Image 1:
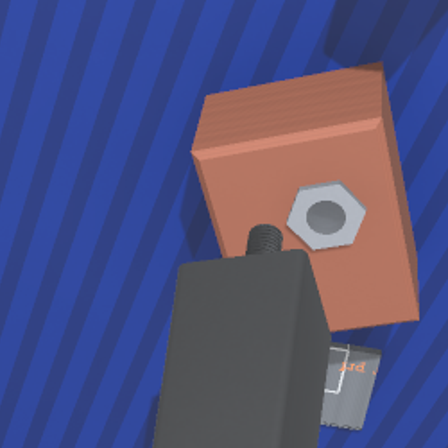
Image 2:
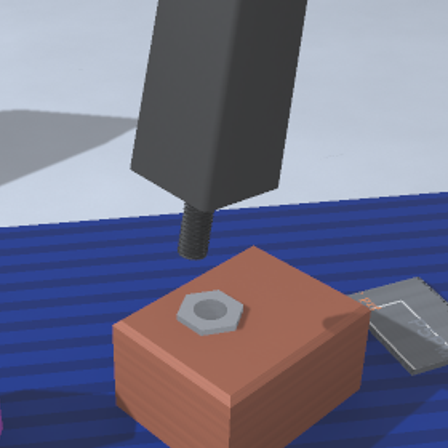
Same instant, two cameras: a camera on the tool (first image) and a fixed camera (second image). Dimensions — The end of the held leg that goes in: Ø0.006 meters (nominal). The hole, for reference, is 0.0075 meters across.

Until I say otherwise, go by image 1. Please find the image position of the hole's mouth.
(325, 217)
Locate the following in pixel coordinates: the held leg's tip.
(265, 236)
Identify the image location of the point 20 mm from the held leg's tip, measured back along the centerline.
(254, 320)
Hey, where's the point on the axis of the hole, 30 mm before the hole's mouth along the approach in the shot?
(318, 311)
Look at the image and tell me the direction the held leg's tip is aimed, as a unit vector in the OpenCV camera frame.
[0.12, -0.73, 0.67]
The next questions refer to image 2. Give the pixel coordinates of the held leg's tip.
(192, 253)
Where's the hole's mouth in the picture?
(210, 309)
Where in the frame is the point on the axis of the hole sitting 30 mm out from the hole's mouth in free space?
(213, 191)
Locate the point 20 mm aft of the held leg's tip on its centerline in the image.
(207, 159)
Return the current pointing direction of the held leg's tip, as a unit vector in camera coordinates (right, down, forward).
[-0.12, 0.87, 0.47]
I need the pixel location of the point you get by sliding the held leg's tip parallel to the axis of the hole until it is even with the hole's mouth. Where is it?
(190, 349)
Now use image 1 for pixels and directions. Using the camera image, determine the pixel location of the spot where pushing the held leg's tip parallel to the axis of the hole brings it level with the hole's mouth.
(276, 165)
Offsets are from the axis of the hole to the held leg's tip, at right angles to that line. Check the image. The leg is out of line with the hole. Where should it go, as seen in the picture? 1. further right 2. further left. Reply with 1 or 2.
1
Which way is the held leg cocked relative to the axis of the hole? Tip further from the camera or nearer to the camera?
nearer
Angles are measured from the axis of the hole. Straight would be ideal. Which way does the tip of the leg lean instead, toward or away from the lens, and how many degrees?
Toward the lens, 8.3°
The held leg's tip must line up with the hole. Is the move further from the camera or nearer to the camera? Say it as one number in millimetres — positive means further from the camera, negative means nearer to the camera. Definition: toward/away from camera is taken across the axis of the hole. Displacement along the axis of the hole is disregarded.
10.0
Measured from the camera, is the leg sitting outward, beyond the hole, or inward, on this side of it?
Inward
